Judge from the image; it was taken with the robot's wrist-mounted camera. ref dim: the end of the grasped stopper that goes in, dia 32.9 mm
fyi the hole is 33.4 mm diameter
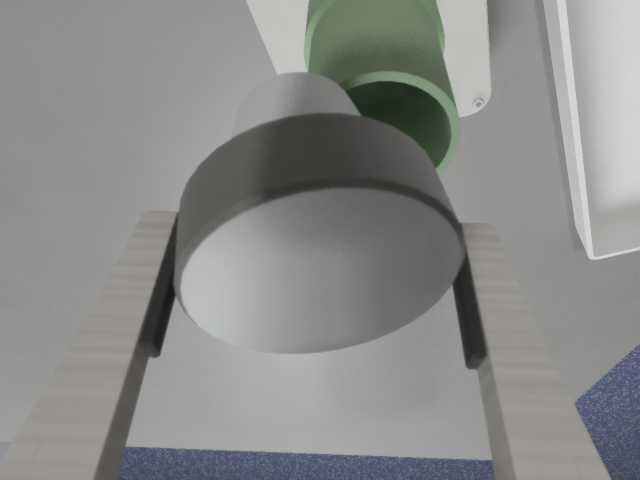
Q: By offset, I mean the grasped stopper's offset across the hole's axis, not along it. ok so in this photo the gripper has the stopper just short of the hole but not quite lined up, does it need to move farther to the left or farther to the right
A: farther to the right
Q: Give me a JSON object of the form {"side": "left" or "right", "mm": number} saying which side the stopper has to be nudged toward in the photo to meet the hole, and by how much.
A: {"side": "right", "mm": 19}
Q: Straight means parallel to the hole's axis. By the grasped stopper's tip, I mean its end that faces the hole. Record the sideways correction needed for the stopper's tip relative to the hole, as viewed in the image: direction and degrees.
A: Right, 10°
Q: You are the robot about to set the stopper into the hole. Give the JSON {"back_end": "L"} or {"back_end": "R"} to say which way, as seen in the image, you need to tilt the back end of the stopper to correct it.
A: {"back_end": "L"}
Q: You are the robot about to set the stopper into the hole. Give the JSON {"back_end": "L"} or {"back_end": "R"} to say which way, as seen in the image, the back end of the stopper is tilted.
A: {"back_end": "R"}
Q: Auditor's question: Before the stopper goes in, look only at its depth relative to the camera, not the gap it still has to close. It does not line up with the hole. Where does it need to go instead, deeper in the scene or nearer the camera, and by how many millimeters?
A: Deeper in the scene, 10 mm
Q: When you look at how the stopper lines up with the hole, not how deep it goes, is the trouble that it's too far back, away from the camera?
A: No
